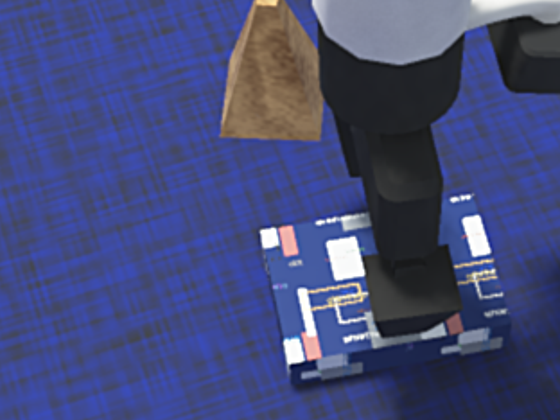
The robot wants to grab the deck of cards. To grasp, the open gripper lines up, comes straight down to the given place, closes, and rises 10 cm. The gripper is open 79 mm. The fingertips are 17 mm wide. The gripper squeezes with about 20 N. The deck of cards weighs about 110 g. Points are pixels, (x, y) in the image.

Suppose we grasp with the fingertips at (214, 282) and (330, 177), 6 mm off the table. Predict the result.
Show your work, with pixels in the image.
Way in: clear.
The fingers overlap it by 14 mm from their tips.
They only catch its edge, so the first finger pushes it aside.
Answer: A finger catches its edge, and pushes it aside.
